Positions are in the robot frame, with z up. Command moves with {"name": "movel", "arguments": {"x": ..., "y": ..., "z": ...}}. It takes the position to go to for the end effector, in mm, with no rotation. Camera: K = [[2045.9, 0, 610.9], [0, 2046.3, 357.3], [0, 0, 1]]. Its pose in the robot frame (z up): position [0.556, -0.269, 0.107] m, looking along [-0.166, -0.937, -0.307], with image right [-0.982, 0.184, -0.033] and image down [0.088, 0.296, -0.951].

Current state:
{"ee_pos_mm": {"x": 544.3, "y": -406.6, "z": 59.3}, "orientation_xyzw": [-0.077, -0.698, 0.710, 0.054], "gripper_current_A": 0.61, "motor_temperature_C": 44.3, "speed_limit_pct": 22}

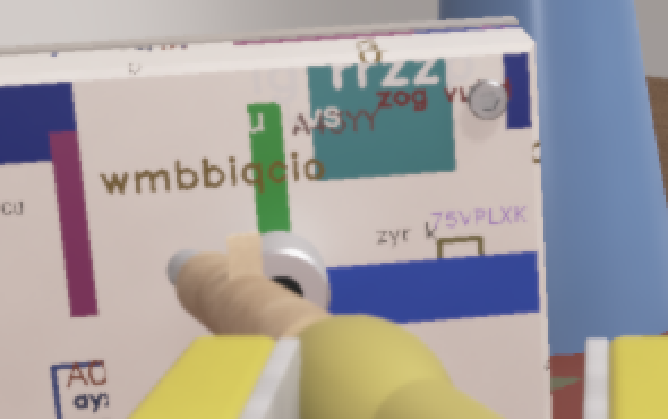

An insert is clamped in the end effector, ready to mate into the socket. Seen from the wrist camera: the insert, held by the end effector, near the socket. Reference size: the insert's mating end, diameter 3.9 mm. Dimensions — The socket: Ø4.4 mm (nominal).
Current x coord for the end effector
544.3

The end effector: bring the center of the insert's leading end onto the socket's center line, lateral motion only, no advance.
{"name": "movel", "arguments": {"x": 535.9, "y": -406.6, "z": 50.0}}

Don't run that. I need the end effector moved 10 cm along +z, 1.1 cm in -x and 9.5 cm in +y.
{"name": "movel", "arguments": {"x": 533.3, "y": -311.6, "z": 159.3}}
